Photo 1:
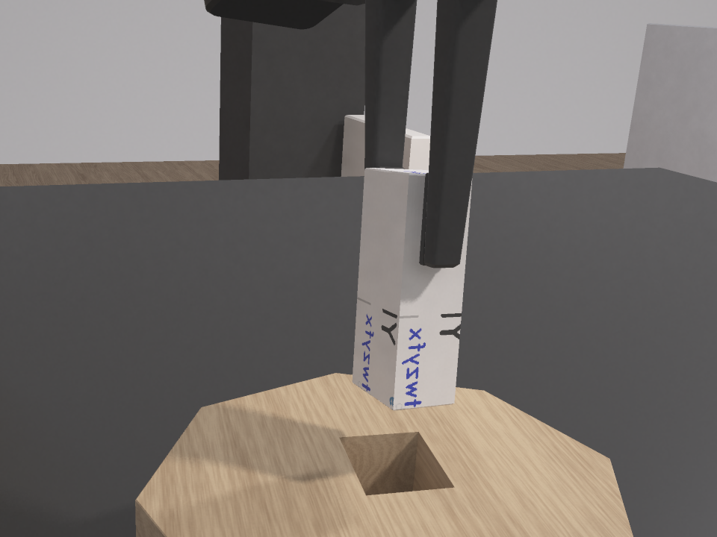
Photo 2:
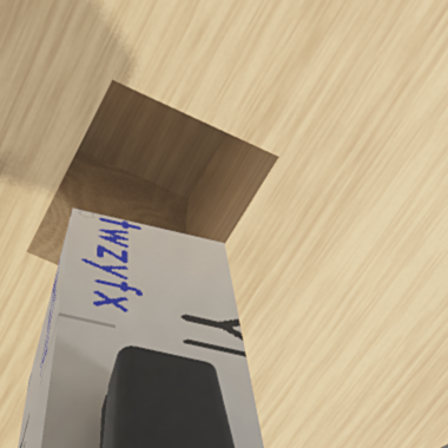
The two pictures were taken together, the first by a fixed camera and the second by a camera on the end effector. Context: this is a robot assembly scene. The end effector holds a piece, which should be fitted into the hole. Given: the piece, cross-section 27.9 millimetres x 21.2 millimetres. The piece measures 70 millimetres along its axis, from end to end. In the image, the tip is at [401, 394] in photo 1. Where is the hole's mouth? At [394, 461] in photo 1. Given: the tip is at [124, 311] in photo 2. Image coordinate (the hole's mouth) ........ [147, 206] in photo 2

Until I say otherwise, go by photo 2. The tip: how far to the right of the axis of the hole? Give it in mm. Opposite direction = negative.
-1.2
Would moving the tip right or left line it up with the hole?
Right
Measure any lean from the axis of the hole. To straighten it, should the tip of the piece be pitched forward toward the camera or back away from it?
The tip should be pitched forward toward the camera.
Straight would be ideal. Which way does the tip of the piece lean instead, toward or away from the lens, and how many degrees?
Away from the lens, 7°
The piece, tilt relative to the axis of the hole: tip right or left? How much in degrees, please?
4 degrees left
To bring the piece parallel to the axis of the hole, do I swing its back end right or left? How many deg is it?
4 degrees left
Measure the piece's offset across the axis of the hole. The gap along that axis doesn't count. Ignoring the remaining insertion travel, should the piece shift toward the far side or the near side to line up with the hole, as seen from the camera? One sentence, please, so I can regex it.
It should shift toward the near side.
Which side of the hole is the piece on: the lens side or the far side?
the far side
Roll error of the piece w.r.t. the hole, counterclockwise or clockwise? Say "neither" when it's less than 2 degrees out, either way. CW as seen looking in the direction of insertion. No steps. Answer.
Counterclockwise
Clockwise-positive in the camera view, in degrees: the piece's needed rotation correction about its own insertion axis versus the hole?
11°
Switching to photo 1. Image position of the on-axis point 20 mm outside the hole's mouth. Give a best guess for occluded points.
[399, 406]
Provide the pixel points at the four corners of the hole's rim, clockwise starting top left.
[339, 437], [418, 431], [454, 487], [365, 495]
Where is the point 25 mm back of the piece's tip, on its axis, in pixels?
[407, 316]
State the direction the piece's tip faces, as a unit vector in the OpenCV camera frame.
[-0.06, 0.99, 0.16]
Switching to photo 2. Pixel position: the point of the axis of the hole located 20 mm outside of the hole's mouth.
[137, 277]
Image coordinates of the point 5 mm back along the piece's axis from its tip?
[123, 330]
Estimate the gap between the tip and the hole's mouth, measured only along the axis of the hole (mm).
25.5
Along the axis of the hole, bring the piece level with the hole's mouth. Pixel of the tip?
[138, 216]
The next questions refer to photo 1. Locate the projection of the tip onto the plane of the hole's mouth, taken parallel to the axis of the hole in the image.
[395, 465]
